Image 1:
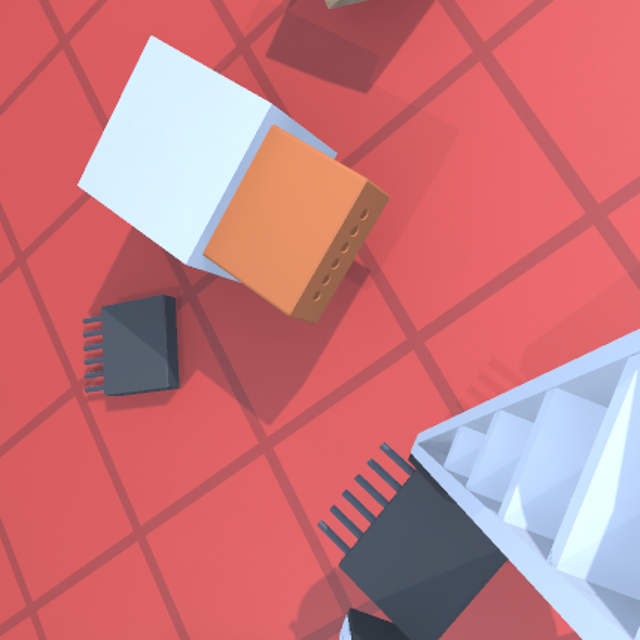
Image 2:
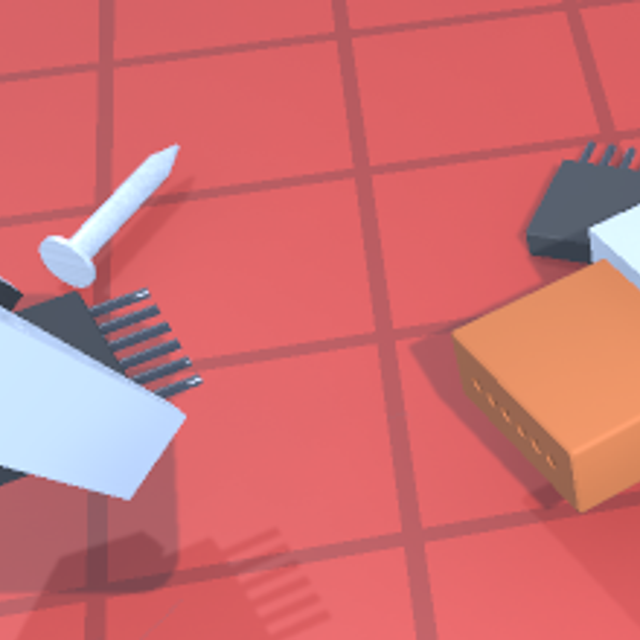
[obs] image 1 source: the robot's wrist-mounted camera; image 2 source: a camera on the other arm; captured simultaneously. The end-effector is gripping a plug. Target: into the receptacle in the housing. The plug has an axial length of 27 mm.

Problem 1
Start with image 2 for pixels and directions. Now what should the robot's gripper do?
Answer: Tilt the plug's back end 3.6° down in the image and 3.7° closer to the camera, pivoting on its leading end. Turn it 4.2° counterclockwise, as seen from its back end. Move the plug 28 mm down in the image and 17 mm closer to the camera. Then slide it straight in.
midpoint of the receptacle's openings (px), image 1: [340, 255]
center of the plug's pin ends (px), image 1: [350, 484]
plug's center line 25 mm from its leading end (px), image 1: [459, 589]
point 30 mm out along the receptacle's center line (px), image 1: [468, 338]
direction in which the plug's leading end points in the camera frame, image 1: [-0.69, -0.62, 0.37]
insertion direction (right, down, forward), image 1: [-0.74, -0.55, 0.38]
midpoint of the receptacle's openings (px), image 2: [514, 422]
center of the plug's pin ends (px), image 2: [174, 334]
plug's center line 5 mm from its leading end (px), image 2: [135, 349]
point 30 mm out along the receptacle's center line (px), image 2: [304, 529]
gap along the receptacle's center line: 29 mm
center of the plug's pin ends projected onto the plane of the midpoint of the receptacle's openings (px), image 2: [379, 243]
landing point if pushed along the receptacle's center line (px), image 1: [233, 391]
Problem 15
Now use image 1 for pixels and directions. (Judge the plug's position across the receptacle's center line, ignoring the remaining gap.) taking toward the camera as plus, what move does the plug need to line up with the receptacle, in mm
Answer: -3 mm
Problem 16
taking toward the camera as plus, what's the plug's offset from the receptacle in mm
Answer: +3 mm
